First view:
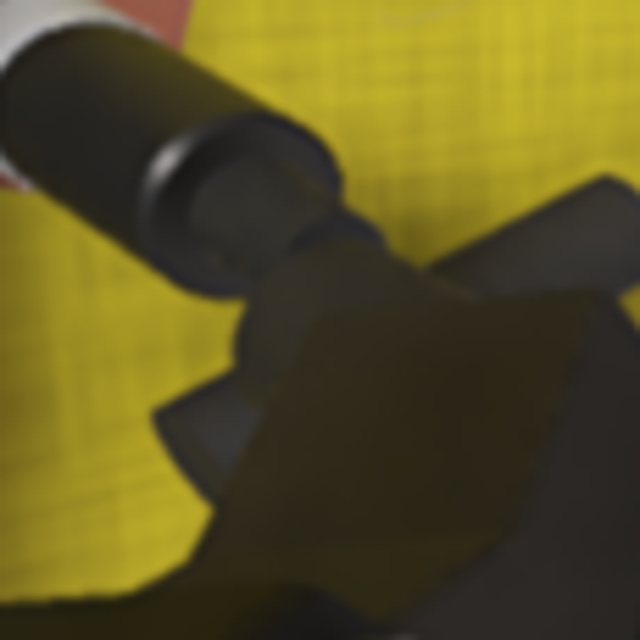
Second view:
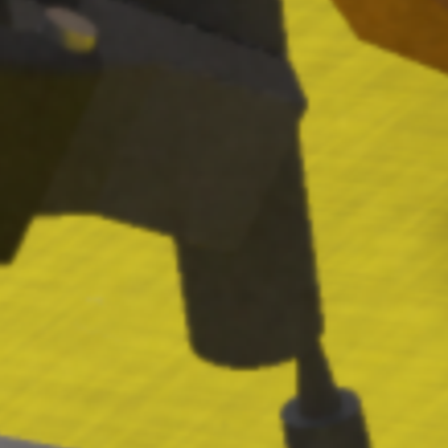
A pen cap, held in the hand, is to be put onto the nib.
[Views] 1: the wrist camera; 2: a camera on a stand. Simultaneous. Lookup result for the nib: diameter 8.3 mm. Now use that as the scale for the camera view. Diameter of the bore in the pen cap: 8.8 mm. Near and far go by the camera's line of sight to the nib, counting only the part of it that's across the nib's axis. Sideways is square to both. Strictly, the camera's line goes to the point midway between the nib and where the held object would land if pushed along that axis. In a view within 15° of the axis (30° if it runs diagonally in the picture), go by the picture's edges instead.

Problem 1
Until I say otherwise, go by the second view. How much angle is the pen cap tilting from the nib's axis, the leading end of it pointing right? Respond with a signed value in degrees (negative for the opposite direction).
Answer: -3.1

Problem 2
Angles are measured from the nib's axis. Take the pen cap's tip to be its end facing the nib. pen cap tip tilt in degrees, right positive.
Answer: -3.1

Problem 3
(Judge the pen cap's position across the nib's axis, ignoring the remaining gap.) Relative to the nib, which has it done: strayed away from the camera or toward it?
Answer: away

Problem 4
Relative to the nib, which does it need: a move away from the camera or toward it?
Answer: toward

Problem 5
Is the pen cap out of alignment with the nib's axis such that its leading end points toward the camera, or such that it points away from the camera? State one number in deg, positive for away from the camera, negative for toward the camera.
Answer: 2.1

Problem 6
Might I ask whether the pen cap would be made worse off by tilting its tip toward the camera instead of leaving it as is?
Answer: No

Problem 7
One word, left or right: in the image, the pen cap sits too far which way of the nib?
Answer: left

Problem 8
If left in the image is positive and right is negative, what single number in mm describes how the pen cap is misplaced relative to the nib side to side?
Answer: +4 mm
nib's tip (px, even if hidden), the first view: x=396, y=303
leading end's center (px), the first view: x=326, y=331
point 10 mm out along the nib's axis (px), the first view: x=492, y=365
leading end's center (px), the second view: x=257, y=336
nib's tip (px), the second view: x=307, y=343
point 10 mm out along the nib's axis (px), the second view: x=288, y=247
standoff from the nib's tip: 1 mm
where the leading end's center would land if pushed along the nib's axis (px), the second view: x=258, y=341
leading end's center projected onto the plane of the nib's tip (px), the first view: x=321, y=328
